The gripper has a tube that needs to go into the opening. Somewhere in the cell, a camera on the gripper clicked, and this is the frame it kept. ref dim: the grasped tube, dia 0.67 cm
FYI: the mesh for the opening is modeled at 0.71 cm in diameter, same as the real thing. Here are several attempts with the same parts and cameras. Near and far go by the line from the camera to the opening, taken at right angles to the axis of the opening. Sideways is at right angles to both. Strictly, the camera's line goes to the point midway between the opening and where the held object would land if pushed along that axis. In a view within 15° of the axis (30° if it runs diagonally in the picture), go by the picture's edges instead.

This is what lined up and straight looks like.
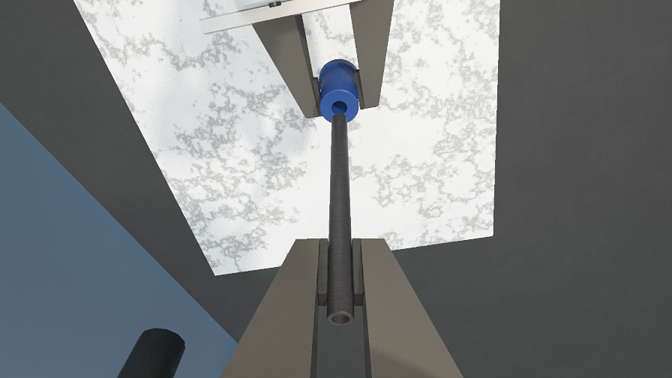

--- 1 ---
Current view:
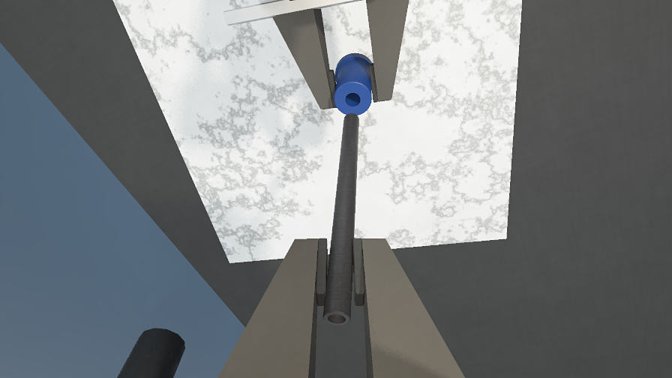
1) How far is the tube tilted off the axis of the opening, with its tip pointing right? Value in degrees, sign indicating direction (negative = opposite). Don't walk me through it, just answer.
0
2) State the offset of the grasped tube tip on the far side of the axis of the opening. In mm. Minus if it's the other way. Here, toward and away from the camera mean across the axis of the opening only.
0
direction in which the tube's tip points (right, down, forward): [0.07, -0.67, 0.74]

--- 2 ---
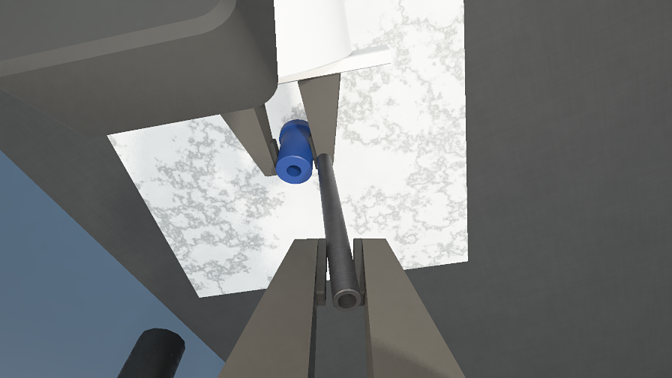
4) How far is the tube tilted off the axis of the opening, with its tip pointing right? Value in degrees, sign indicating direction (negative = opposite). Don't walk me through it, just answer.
-3
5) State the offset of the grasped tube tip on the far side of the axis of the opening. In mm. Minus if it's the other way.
-10
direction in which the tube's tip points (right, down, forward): [-0.09, -0.43, 0.90]

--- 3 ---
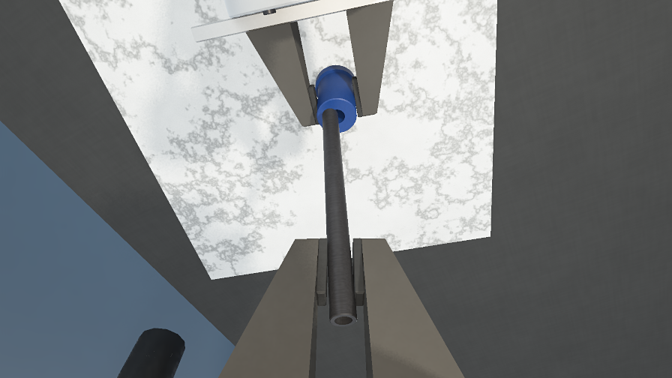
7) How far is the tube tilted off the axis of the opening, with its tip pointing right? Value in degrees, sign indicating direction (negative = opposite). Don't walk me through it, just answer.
-2
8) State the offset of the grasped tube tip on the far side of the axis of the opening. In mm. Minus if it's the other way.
-3
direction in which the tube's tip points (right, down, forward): [-0.05, -0.70, 0.72]

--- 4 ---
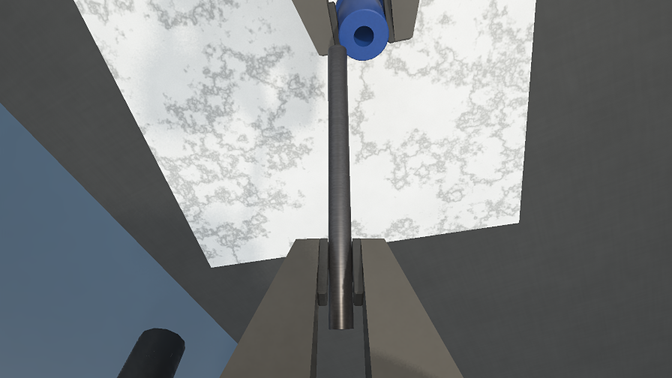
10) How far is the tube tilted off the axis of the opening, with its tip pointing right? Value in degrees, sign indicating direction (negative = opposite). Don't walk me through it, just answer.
2
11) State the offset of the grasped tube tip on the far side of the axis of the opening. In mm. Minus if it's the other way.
3
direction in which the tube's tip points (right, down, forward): [-0.01, -0.94, 0.33]

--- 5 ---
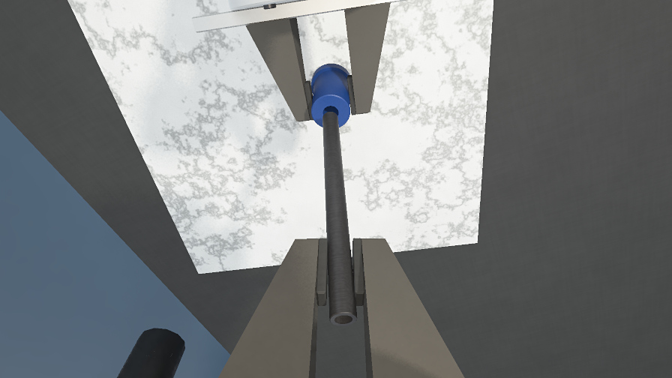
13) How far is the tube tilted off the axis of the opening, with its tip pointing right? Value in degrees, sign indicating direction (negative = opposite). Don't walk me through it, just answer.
-3
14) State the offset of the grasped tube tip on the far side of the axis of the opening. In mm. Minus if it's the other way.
-2
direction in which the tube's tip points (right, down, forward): [-0.05, -0.68, 0.73]

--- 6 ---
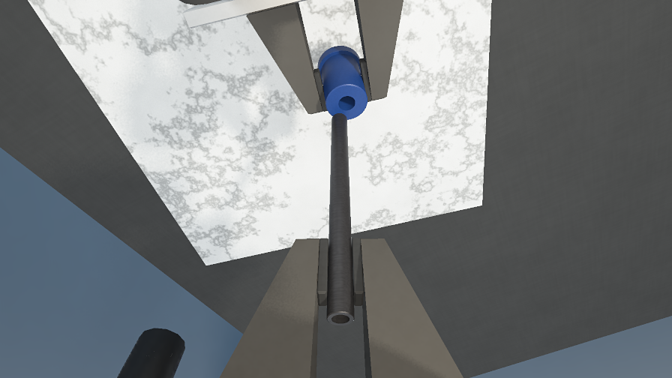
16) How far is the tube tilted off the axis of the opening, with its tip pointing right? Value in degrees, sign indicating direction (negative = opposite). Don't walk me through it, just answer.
5
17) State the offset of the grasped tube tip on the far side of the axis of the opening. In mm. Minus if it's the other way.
7
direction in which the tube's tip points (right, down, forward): [0.00, -0.67, 0.74]

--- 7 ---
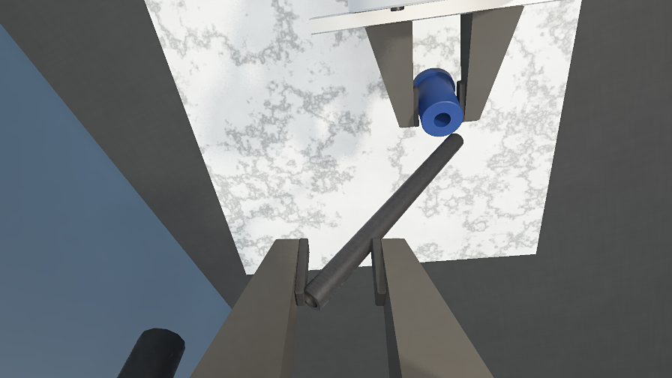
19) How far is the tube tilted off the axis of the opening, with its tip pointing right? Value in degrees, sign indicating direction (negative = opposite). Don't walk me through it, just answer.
29
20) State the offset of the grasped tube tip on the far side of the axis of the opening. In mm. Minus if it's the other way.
2
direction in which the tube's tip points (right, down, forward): [0.60, -0.52, 0.61]
